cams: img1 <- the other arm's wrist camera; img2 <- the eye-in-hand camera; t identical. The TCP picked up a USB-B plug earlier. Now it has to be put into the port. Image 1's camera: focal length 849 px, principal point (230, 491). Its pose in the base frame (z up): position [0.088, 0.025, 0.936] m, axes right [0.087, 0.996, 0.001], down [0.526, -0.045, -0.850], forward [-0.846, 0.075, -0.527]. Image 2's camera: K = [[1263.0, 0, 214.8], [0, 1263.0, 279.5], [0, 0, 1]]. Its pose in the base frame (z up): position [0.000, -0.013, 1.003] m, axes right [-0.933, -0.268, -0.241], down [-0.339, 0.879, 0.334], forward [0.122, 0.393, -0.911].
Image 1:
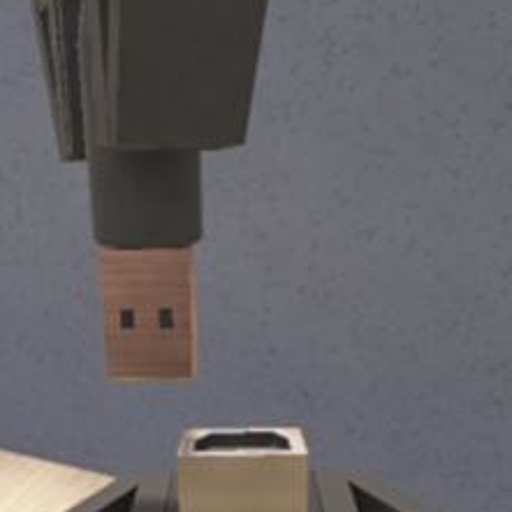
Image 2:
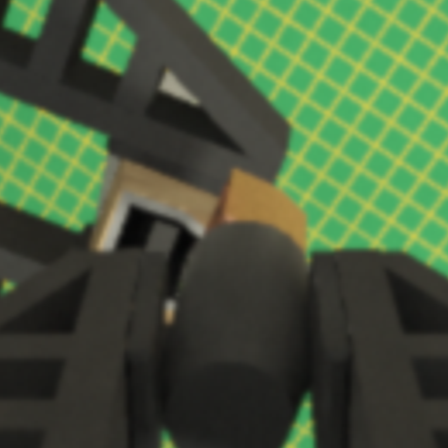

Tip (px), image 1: (155, 370)
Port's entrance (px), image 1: (241, 441)
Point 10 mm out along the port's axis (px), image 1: (239, 331)
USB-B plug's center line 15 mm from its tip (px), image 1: (146, 208)
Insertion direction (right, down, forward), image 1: [0.02, 0.96, 0.28]
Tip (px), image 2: (253, 225)
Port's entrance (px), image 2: (155, 258)
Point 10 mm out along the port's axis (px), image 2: (152, 306)
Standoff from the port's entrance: 6 mm
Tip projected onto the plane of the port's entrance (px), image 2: (250, 201)
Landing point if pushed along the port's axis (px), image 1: (158, 429)
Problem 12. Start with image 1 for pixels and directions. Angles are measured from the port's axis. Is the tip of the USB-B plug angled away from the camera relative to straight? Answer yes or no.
yes
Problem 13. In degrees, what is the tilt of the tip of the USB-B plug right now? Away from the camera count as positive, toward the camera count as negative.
+5.5°
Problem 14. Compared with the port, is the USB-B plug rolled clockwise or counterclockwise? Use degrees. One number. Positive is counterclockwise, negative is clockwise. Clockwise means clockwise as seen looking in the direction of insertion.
-2.6
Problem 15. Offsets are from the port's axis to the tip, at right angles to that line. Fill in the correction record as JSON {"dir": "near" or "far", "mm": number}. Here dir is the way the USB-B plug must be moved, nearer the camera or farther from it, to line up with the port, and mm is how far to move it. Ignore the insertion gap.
{"dir": "near", "mm": 6}
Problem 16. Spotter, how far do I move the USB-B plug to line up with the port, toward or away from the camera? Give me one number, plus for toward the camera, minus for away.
+6 mm
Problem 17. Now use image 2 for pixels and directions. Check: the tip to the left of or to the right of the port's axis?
Right
